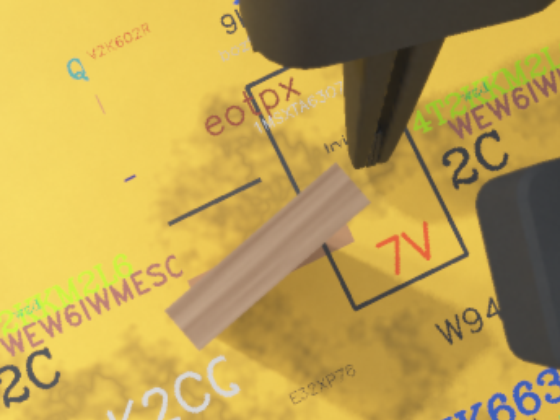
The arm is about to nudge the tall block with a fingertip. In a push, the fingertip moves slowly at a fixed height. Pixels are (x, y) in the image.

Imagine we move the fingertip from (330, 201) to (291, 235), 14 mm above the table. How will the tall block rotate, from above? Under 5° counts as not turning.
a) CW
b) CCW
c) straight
c
